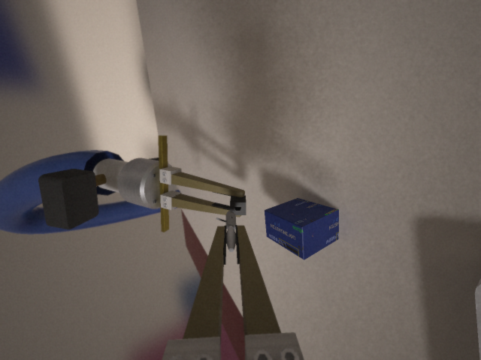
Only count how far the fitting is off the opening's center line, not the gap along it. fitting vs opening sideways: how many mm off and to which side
7.1 mm, left
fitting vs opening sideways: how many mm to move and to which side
7.1 mm, right
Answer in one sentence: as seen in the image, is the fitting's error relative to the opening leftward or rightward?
Its error is leftward.
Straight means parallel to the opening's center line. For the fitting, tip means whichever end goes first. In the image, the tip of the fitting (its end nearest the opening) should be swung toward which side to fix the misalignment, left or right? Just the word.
right
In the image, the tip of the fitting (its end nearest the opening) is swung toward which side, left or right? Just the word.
left
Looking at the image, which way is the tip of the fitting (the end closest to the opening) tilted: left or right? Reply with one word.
left
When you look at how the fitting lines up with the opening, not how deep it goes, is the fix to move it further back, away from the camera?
No
